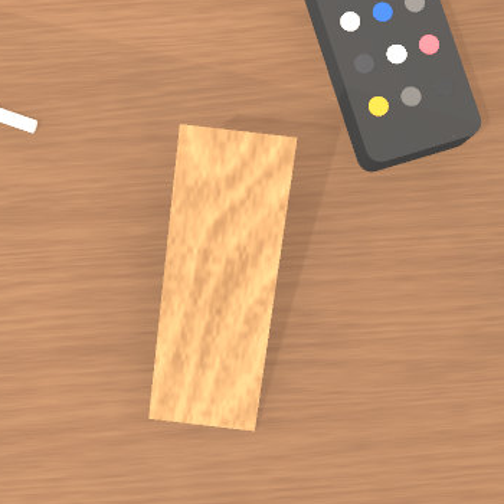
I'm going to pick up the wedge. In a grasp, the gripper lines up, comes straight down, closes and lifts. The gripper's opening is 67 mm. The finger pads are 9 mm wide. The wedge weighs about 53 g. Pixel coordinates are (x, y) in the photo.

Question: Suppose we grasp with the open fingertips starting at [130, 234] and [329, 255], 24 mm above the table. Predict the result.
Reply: It's held firmly, and lifts cleanly.
